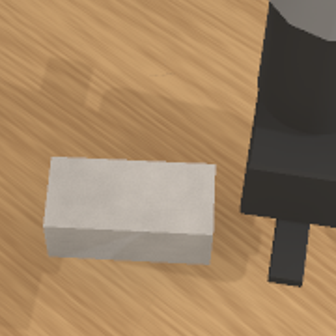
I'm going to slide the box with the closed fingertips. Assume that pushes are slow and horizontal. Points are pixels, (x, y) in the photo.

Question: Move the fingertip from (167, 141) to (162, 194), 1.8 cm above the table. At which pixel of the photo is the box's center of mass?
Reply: (130, 210)

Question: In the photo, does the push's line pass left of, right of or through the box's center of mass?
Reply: Right of it

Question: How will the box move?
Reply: It slides, and turns clockwise by about 20° (seen from above).
